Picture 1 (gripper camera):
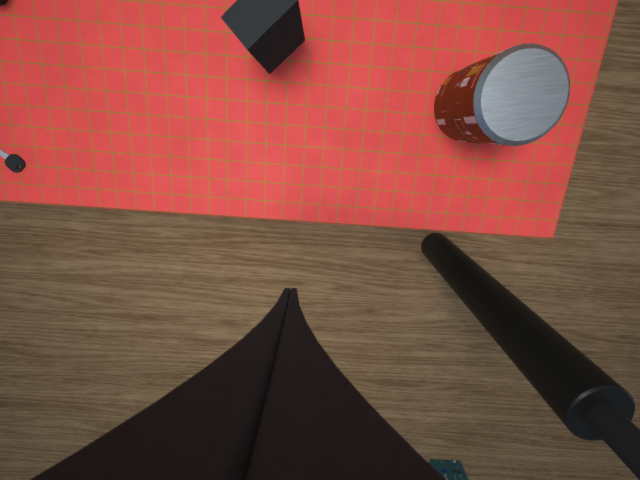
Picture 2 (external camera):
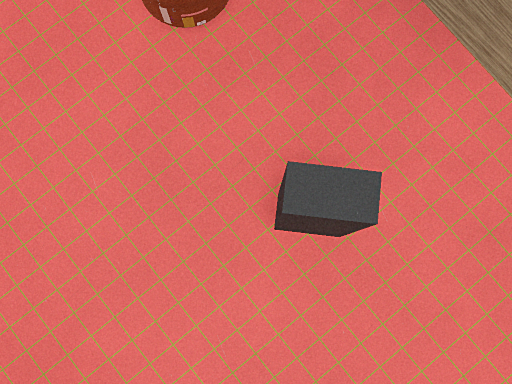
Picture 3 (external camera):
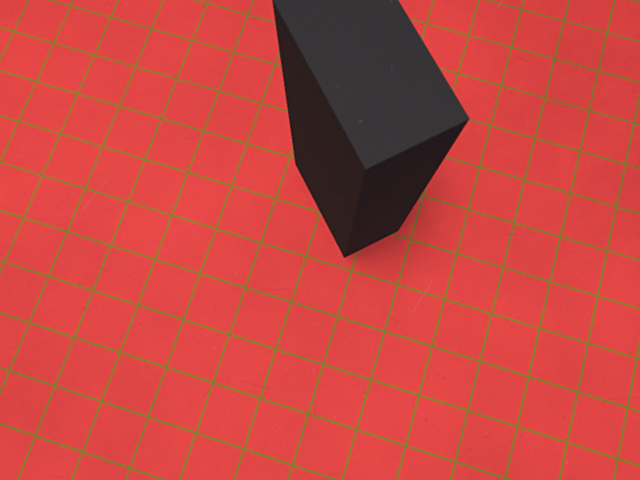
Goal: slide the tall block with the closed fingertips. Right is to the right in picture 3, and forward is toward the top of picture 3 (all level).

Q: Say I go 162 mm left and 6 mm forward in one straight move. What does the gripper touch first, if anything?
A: Nothing
